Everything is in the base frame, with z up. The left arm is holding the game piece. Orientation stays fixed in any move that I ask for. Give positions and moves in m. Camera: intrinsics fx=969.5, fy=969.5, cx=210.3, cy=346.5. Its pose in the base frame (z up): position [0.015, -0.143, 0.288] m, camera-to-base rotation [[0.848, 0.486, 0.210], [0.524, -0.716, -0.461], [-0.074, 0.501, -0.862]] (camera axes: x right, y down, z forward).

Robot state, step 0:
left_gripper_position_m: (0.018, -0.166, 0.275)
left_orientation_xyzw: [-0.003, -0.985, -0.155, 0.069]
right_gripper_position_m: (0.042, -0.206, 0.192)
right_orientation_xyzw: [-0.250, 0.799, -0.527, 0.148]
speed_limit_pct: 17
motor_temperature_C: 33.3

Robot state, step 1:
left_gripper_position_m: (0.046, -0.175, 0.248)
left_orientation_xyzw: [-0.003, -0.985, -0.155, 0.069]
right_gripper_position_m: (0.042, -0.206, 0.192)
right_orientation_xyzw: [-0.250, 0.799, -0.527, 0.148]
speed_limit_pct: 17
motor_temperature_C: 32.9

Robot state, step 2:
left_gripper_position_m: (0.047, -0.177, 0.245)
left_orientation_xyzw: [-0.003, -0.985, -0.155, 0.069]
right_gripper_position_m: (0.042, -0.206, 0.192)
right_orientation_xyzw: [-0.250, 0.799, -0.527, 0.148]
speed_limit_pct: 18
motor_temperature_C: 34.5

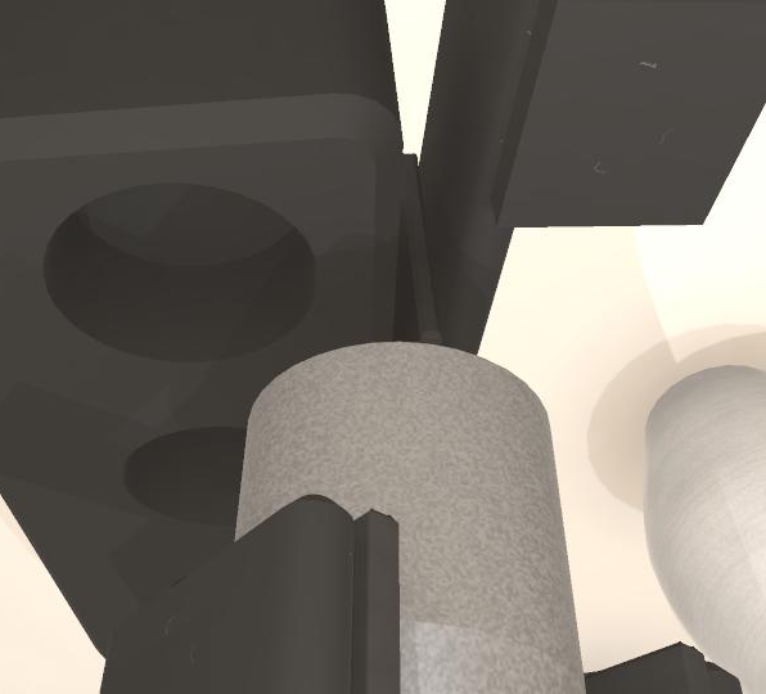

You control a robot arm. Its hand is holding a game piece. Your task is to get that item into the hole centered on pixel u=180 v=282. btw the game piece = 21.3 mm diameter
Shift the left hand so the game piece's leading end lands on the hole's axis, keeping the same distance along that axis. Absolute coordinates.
(0.032, -0.184, 0.247)
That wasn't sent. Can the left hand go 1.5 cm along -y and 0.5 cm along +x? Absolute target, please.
(0.052, -0.192, 0.245)
